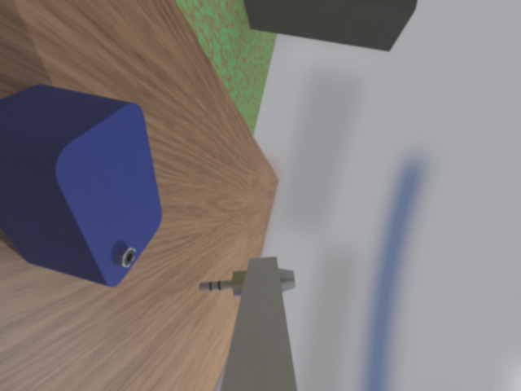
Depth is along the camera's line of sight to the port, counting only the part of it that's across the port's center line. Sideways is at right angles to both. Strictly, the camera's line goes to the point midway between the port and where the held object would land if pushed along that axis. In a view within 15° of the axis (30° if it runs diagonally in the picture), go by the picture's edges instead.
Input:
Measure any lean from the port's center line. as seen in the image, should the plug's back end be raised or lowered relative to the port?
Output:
it should be lowered.

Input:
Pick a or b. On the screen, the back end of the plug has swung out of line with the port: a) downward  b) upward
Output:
b

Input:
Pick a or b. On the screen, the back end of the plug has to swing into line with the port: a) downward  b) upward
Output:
a

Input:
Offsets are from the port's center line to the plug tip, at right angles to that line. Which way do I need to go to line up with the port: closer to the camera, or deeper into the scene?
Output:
Deeper into the scene.

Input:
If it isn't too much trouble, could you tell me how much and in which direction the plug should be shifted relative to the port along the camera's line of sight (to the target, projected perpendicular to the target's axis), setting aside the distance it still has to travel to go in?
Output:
6.0 mm away from the camera

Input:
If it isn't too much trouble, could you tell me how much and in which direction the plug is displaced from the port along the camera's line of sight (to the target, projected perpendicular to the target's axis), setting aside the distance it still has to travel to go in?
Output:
6.0 mm toward the camera

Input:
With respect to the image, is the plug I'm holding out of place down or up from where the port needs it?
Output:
down
